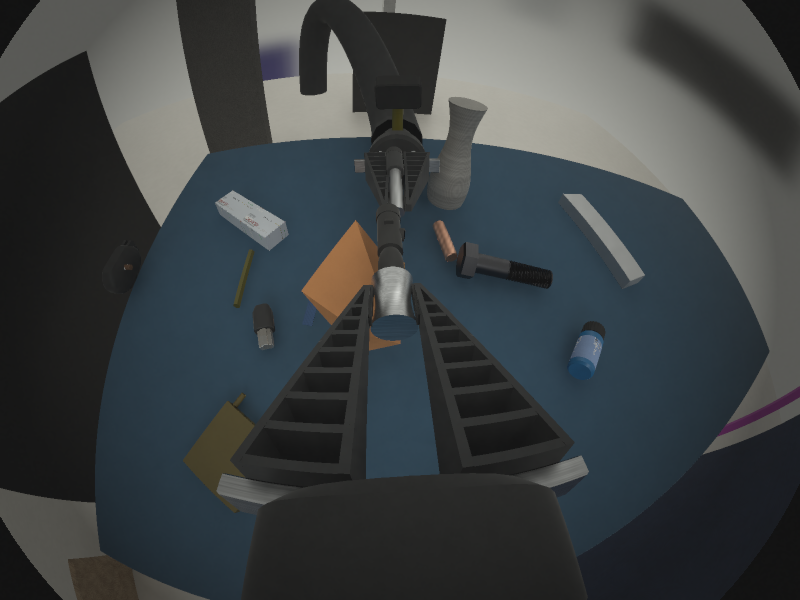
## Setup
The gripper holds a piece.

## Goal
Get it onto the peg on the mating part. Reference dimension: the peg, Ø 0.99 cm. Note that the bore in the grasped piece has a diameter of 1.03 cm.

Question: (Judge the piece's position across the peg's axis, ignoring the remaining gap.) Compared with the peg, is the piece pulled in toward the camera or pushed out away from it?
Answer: Pulled in
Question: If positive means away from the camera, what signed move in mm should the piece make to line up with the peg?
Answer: +2 mm
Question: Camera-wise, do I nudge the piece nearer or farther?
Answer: farther
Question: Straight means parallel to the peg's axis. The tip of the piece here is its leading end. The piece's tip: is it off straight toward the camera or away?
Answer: Away, by 6°.
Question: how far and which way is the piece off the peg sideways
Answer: 7 mm left
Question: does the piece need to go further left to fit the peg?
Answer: no
